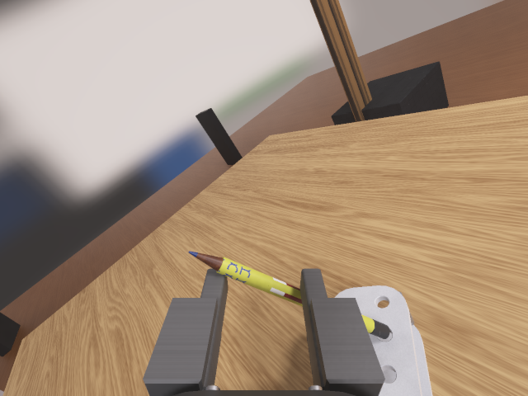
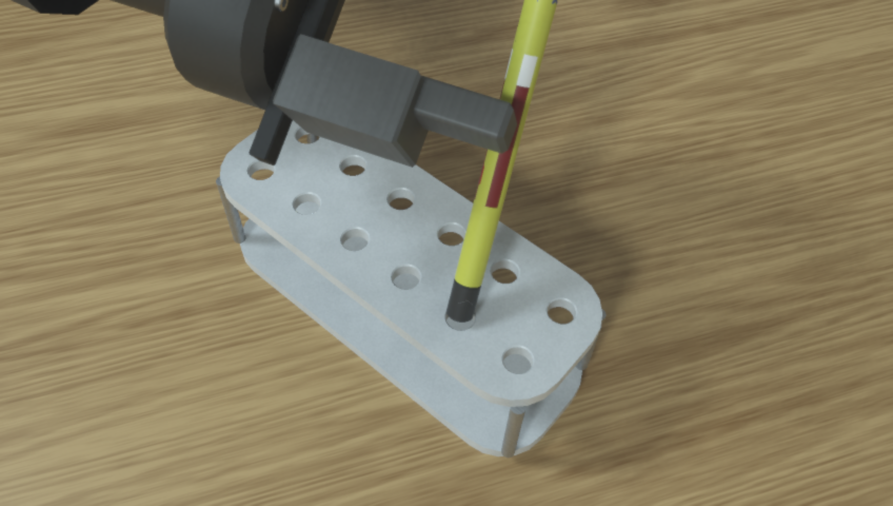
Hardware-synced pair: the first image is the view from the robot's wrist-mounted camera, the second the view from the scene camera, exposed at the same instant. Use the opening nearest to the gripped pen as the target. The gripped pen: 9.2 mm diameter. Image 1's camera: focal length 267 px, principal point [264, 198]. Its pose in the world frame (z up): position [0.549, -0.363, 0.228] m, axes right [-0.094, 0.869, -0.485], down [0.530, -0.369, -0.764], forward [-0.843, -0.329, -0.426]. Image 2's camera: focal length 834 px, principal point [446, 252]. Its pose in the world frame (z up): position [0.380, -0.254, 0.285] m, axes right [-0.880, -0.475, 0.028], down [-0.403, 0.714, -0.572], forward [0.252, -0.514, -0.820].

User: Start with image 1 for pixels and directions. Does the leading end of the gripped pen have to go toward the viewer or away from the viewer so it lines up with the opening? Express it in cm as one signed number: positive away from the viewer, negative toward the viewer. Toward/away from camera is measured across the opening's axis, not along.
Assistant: 0.03
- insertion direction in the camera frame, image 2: [-0.03, 0.57, 0.82]
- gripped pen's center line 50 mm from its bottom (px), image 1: [325, 307]
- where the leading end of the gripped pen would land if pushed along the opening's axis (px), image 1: [386, 333]
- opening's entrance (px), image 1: [384, 334]
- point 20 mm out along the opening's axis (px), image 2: [463, 284]
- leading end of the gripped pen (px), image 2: [458, 316]
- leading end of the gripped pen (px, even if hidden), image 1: [385, 332]
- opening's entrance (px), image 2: [460, 316]
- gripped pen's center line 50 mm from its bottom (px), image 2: [494, 179]
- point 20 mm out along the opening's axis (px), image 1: [375, 317]
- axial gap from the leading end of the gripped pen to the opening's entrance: 0.20 cm
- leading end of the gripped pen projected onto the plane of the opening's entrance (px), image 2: [458, 319]
